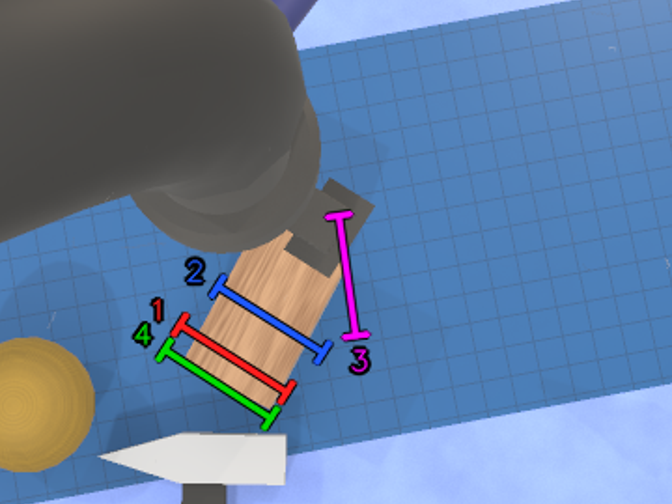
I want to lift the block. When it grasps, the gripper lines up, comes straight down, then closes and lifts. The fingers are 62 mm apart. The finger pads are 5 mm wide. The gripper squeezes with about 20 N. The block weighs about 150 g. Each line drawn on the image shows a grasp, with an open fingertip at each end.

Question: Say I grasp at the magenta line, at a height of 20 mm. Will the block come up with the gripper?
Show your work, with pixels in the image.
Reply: Open fingertips: (338, 215) and (355, 335)
Way in: clear.
The fingers overlap it by 50 mm from their tips.
They meet a corner or a slope.
That's too steep for friction to hold.
Answer: No
